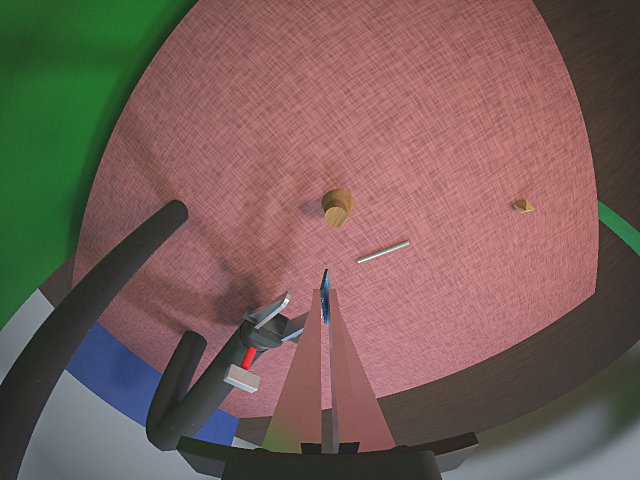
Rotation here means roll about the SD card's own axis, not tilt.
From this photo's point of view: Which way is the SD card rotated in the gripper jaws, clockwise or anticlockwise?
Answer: anticlockwise
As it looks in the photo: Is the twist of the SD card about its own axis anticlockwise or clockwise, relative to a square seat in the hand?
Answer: anticlockwise
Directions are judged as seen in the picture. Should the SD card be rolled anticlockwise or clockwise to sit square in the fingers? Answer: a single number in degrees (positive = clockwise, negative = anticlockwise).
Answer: 7
